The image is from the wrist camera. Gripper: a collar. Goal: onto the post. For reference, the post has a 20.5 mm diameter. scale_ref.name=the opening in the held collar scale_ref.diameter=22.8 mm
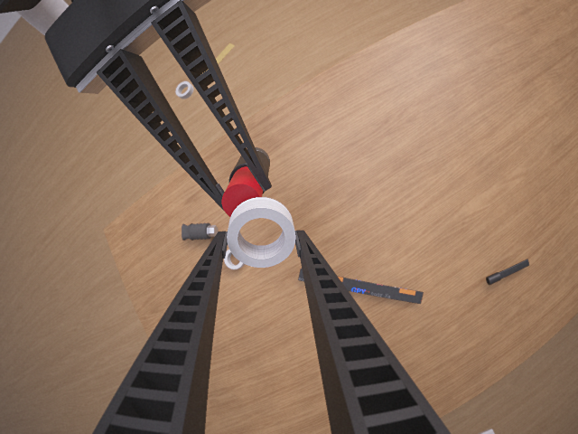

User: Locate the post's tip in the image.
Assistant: (241, 202)

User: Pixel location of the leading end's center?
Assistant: (261, 226)

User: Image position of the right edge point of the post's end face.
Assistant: (260, 207)

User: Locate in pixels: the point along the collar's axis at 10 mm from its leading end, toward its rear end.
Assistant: (261, 236)

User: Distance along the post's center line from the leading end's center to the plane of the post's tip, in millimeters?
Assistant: 4.0 mm

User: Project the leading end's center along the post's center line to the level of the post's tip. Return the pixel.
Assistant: (261, 223)

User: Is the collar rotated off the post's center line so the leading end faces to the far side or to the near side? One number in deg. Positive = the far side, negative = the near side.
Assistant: -2

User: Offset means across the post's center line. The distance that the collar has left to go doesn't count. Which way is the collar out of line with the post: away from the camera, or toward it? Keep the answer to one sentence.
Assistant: It is out of line away from the camera.
